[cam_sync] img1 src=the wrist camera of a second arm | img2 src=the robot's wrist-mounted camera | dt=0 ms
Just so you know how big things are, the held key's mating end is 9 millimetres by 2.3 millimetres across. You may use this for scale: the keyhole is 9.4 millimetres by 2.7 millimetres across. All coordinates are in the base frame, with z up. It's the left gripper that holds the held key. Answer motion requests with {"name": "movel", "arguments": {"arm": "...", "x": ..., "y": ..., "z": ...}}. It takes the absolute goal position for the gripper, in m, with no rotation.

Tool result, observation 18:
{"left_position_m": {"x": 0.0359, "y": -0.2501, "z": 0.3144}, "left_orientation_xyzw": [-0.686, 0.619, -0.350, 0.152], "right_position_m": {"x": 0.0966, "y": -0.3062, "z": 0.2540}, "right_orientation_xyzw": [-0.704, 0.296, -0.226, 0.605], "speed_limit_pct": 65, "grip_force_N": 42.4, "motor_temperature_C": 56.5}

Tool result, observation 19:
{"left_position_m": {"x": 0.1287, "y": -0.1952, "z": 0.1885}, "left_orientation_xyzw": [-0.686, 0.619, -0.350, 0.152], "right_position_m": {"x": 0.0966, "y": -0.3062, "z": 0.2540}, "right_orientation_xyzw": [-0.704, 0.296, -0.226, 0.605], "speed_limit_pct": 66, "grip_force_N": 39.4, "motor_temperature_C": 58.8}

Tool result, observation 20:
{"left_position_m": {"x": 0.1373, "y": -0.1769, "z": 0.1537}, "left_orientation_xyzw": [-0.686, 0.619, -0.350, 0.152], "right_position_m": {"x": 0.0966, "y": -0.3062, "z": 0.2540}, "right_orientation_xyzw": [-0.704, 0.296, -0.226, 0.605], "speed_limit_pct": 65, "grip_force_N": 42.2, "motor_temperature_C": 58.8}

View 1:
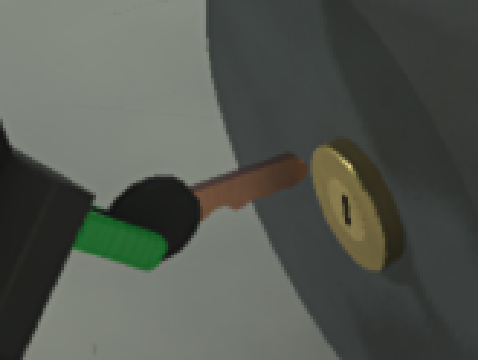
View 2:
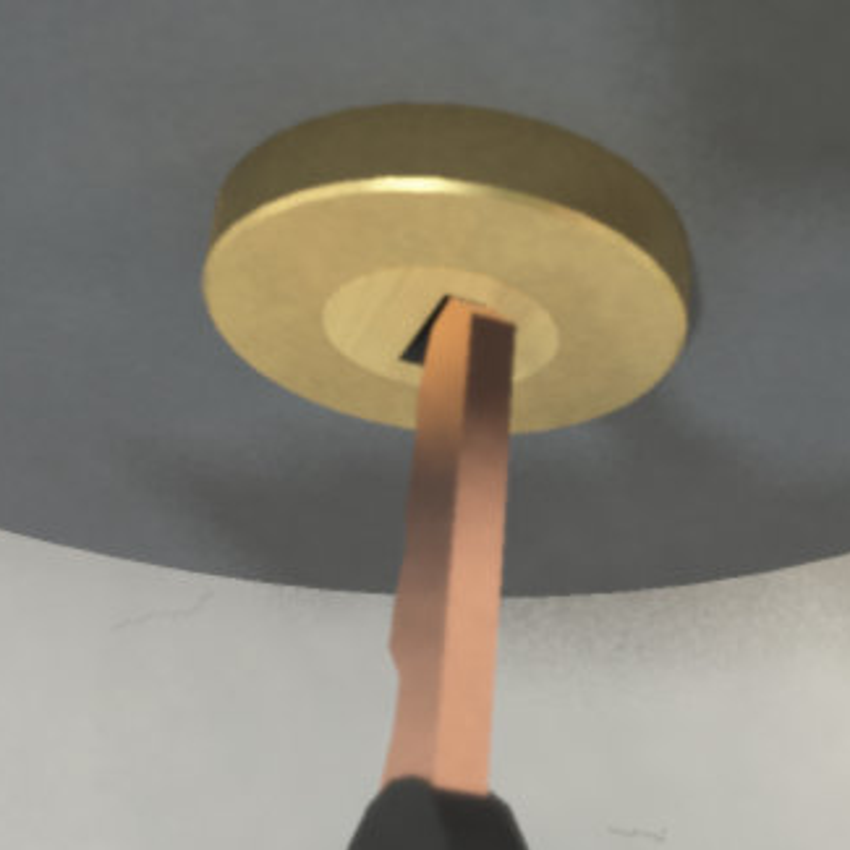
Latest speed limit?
65%

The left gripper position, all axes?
{"x": 0.1373, "y": -0.1769, "z": 0.1537}

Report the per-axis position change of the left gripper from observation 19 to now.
{"x": 0.0086, "y": 0.0183, "z": -0.0348}
